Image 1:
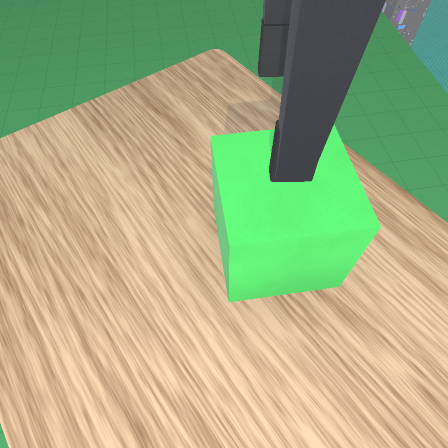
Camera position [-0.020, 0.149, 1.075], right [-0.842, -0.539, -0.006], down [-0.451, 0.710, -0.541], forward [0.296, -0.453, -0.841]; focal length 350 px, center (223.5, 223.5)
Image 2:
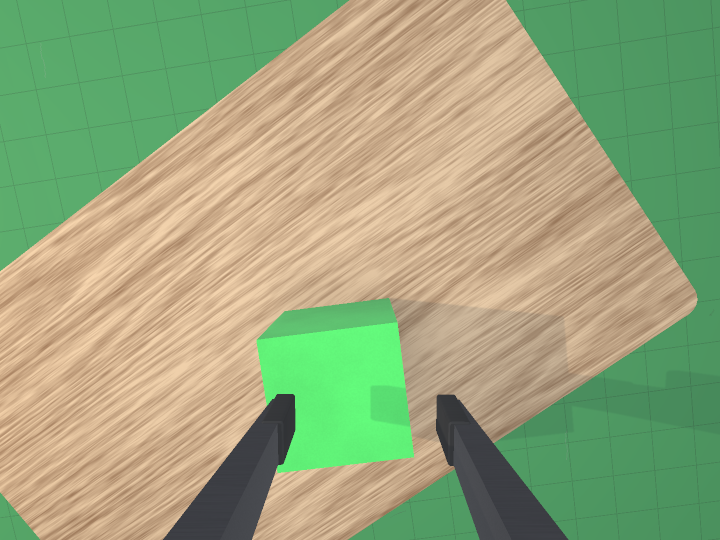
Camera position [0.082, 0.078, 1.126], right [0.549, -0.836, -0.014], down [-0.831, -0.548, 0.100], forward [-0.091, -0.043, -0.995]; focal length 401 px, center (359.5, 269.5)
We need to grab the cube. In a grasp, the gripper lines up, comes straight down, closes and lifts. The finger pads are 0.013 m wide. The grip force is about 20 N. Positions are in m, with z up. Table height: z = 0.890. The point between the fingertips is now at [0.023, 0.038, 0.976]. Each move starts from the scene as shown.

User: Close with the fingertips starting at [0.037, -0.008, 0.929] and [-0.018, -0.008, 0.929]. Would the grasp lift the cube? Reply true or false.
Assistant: false

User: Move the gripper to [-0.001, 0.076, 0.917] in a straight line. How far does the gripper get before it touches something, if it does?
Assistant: About 0.029 m

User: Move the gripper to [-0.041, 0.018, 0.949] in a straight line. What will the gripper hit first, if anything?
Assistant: Nothing
